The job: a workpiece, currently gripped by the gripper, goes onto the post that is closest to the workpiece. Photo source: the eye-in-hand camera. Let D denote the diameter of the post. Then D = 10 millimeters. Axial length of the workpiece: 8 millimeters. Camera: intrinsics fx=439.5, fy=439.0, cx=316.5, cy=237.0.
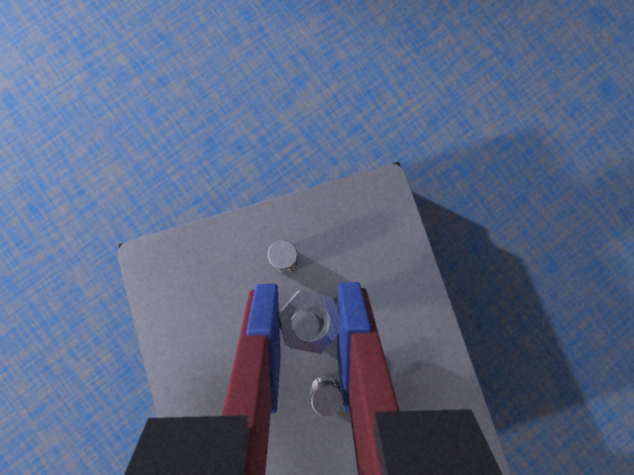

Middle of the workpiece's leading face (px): (306, 321)
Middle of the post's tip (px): (304, 326)
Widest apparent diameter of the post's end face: 31 px
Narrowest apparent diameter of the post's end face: 30 px
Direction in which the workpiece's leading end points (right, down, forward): [-0.18, 0.15, 0.97]
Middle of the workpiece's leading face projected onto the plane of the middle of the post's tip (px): (306, 320)
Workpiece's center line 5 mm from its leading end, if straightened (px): (306, 321)
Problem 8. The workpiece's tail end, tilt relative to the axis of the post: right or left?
Right
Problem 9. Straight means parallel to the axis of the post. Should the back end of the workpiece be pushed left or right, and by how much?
Left, 8.8°
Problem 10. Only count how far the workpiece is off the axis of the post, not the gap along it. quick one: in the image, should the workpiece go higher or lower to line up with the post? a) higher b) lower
b
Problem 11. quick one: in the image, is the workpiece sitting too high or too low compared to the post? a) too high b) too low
a
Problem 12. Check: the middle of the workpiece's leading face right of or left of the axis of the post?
Right
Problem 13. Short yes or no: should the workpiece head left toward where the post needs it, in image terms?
Yes
